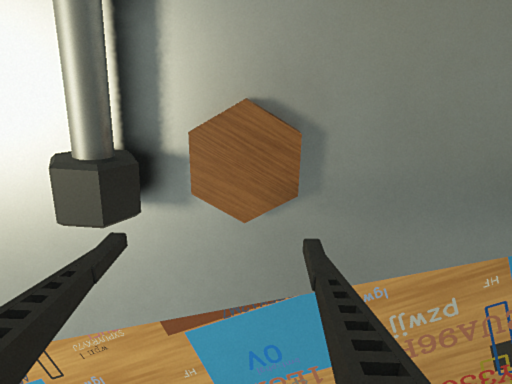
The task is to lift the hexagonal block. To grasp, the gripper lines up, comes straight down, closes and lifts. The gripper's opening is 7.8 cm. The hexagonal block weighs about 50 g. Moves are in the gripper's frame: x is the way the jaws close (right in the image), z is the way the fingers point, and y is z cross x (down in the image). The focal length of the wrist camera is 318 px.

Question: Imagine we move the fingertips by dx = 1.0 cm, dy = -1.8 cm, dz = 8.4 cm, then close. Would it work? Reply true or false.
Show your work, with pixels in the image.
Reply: Open fingertips: (188, 159) and (303, 162)
Their height above the table: 0.7 cm
Way in: clear.
The fingers overlap it by 1.2 cm from their tips.
Width at the pads: 7.0 cm
Once gripped, the pads press on it head-on.
Weight: about 50 g
Center of mass: (245, 161), 0.0 cm horizontally from the middle of where it's gripped
The pads can hold that.
Answer: true

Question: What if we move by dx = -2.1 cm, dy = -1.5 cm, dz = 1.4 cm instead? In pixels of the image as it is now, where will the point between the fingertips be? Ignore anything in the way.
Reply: (175, 197)

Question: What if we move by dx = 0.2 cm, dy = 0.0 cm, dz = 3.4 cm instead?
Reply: (227, 213)

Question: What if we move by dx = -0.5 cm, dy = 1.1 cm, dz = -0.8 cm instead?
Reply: (201, 273)

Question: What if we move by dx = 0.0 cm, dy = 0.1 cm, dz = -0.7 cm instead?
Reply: (212, 252)

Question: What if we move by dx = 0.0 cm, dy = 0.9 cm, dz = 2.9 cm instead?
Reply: (222, 232)

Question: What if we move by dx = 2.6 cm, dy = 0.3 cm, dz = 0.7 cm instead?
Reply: (272, 243)

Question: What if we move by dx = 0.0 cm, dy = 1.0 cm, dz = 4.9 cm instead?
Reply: (226, 219)

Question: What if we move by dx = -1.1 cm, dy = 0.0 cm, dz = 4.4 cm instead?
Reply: (206, 205)
